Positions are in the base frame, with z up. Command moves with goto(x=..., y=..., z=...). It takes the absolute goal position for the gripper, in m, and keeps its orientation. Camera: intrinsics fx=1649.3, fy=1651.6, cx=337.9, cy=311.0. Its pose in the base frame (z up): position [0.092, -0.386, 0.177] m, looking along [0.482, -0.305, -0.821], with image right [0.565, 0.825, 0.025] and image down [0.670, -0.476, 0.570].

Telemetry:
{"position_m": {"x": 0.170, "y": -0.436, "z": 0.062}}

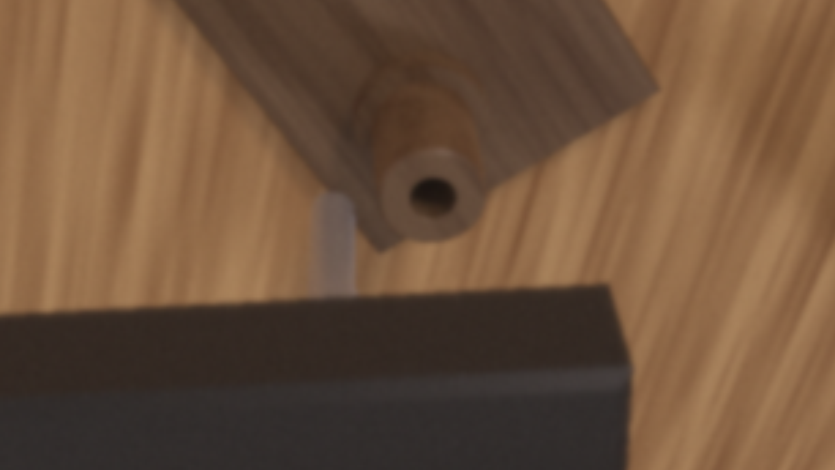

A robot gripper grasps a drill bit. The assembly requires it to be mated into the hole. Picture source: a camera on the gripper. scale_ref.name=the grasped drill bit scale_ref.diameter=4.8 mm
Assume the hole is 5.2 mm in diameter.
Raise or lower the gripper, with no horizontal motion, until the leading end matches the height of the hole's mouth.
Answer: goto(x=0.170, y=-0.436, z=0.062)
